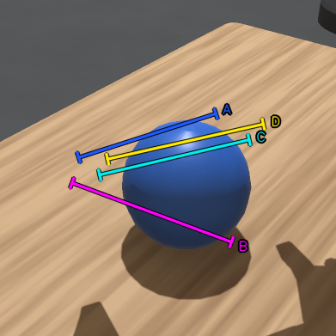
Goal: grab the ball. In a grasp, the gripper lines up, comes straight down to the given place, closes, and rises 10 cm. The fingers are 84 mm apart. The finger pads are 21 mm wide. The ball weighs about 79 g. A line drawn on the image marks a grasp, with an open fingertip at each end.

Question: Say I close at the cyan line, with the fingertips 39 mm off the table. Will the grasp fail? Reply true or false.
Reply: false
